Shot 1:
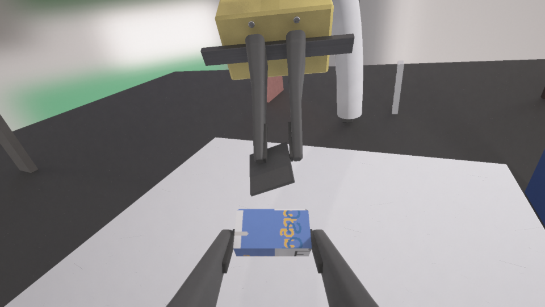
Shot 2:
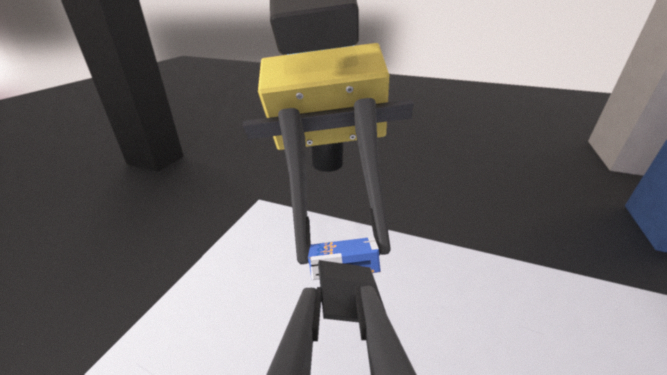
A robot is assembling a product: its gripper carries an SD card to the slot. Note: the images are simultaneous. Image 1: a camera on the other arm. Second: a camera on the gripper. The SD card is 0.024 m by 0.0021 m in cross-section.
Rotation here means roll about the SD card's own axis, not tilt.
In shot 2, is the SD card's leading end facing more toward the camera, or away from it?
Away
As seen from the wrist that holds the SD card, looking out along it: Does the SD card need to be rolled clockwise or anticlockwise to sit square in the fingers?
Anticlockwise
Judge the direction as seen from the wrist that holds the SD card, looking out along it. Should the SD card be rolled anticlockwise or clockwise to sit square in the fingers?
Anticlockwise
